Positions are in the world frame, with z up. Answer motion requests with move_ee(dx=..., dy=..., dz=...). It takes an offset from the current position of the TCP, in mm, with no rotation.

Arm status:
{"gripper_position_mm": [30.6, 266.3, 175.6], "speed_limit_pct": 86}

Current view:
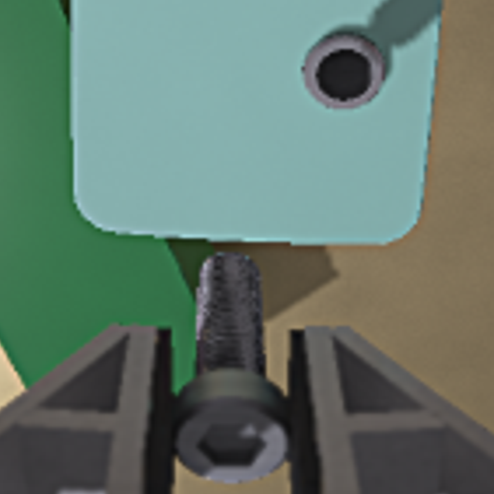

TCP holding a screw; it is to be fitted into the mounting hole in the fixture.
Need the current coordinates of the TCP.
[30.6, 266.3, 175.6]
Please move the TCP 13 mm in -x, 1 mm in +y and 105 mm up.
move_ee(dx=-13.0, dy=1.0, dz=105.0)
